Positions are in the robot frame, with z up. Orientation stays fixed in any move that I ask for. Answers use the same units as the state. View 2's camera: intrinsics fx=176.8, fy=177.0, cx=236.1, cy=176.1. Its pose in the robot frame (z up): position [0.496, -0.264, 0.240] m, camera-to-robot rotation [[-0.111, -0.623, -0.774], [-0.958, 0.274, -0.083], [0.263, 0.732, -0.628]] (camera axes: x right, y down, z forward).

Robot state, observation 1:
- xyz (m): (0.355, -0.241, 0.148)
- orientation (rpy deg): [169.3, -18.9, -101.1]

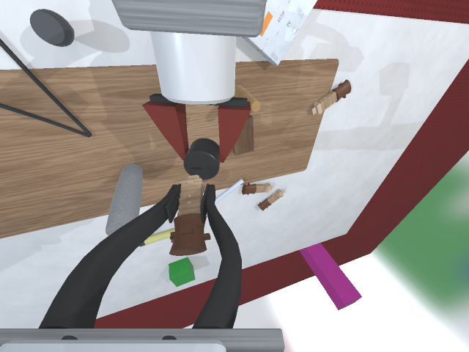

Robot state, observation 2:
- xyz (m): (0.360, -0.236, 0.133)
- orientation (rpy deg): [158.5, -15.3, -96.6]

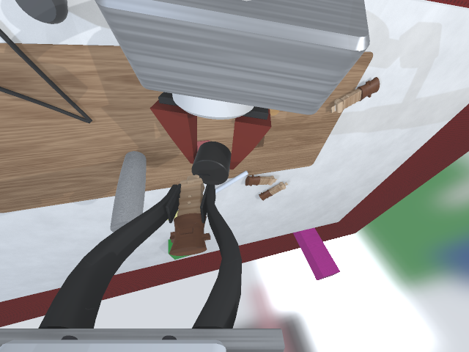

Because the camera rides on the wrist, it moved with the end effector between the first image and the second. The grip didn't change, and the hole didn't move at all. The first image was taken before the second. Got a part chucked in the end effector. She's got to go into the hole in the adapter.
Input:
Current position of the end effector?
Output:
(0.360, -0.236, 0.133)
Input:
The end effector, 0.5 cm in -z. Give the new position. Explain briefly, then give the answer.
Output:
Now at (0.360, -0.236, 0.133)
Move by (0.000, 0.000, -0.005)
x: 0.360 + 0.000 = 0.360
y: -0.236 + 0.000 = -0.236
z: 0.133 - 0.005 = 0.128
Answer: (0.360, -0.236, 0.128)
